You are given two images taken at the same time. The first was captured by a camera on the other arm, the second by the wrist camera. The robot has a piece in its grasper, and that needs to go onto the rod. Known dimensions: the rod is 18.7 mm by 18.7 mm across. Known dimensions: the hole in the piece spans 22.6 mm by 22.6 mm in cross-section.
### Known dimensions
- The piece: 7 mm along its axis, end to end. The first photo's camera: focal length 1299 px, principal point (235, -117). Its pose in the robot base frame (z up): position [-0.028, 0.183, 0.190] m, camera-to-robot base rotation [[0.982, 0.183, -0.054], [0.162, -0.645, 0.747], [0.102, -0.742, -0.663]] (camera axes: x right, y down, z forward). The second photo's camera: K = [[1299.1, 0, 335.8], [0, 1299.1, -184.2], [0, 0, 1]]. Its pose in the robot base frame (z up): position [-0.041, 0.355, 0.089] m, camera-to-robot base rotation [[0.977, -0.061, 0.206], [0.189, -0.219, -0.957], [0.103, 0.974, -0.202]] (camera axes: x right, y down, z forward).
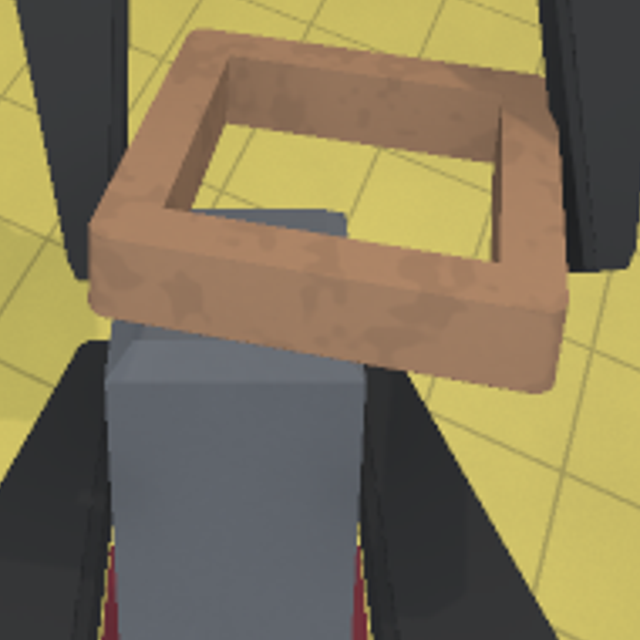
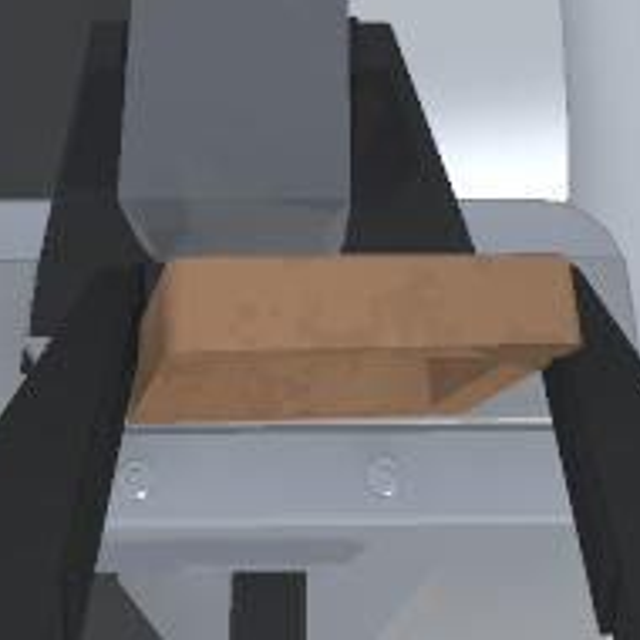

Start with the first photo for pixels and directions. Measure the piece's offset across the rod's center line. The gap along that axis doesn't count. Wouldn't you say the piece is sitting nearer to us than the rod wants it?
No
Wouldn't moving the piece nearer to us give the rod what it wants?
Yes
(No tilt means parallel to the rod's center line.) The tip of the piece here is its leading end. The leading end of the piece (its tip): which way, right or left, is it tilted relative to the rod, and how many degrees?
Left, 3°
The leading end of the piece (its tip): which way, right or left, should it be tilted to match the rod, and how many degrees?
Right, 3°
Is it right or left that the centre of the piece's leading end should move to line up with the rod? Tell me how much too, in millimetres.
left, 8.0 mm
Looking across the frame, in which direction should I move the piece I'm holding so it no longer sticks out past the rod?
To the left.
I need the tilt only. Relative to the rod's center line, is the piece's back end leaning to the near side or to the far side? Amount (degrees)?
far side, 4 degrees
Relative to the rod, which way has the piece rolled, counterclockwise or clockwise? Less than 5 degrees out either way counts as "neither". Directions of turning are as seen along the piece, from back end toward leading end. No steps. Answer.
clockwise
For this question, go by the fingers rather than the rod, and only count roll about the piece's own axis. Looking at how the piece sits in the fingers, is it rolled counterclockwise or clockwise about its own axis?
clockwise
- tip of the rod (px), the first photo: (235, 270)
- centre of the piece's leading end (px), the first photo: (340, 220)
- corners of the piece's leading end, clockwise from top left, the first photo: (188, 92), (544, 144), (555, 401), (82, 316)
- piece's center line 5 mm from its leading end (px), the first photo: (346, 164)
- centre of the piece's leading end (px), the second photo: (332, 303)
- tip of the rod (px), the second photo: (238, 246)
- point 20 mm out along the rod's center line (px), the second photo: (231, 511)
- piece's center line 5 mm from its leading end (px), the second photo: (336, 366)
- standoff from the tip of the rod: 4.7 mm
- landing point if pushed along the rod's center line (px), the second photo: (332, 245)
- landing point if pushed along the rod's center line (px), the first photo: (338, 268)
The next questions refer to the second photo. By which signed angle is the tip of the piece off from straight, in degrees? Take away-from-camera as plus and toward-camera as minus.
+4°
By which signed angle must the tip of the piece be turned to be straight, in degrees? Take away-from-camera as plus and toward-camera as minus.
-4°
